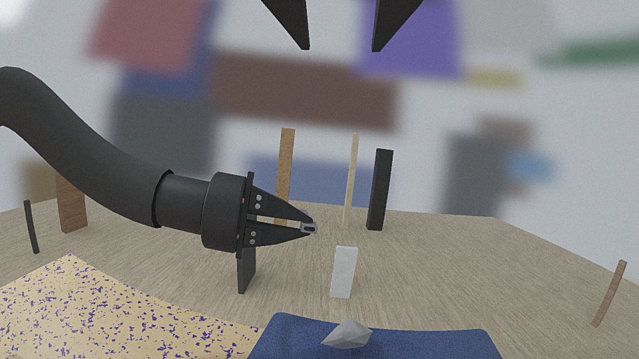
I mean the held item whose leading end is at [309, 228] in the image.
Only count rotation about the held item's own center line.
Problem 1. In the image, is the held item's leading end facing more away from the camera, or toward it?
Toward
